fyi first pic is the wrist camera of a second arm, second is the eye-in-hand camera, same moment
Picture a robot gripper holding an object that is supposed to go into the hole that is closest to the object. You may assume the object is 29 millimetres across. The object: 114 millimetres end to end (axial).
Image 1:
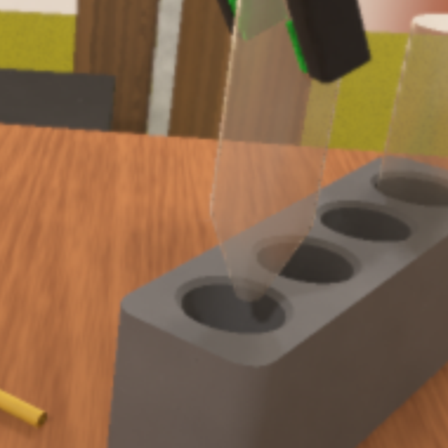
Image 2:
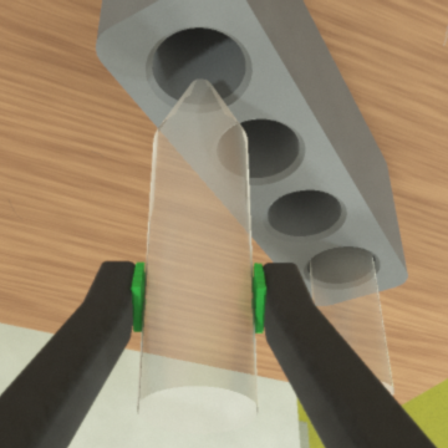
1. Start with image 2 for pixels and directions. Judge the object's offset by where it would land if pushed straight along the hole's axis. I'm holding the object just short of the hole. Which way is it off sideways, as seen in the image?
Right.
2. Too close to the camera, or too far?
Too far.
